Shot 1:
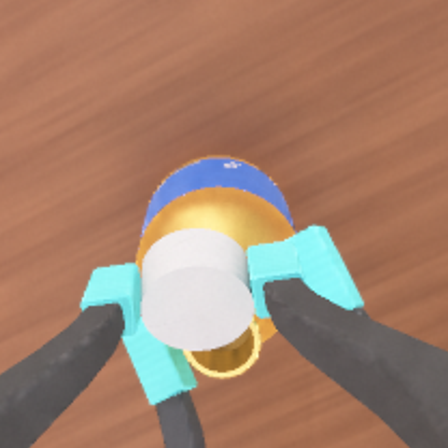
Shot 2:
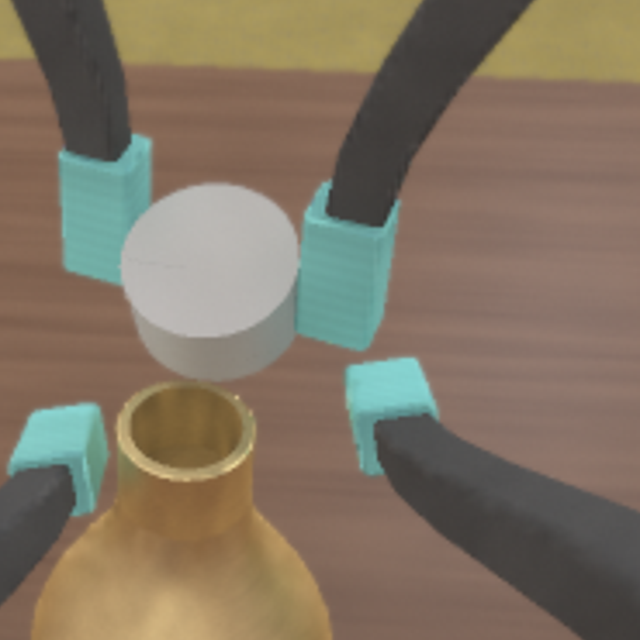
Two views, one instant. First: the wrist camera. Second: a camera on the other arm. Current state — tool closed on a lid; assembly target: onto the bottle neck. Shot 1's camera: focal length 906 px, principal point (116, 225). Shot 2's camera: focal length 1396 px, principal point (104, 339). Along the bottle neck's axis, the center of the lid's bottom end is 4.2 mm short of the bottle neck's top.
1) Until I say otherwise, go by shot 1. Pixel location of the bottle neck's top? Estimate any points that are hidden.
(221, 342)
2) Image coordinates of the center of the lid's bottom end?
(195, 270)
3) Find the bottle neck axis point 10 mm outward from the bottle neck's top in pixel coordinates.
(222, 360)
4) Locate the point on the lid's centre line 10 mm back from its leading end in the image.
(196, 300)
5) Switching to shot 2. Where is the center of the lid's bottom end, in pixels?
(219, 306)
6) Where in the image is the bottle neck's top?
(186, 426)
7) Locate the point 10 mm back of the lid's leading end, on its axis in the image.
(211, 269)
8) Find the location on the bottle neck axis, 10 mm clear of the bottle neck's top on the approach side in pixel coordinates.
(187, 372)
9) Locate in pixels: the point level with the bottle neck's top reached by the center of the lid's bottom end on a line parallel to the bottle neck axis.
(218, 328)
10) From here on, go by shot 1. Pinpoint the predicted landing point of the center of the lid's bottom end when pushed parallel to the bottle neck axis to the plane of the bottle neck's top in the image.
(195, 264)
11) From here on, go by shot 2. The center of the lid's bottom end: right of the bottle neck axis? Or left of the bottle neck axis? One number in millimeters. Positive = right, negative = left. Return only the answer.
3.9
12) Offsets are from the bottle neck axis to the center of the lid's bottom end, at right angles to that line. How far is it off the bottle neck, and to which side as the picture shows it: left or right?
3.9 mm to the right
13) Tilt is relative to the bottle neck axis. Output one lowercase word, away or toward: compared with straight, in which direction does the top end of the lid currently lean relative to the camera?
toward
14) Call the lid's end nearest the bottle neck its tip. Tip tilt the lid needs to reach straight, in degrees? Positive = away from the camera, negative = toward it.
-19.3°
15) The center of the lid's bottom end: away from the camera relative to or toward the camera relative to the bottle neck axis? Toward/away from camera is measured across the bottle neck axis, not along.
Away
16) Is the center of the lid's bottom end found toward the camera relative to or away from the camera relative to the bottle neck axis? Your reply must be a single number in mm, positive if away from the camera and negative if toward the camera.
19.2
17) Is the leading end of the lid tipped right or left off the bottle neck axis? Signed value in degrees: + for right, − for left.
7.5
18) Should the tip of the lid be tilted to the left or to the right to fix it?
The tip should be tilted to the left.
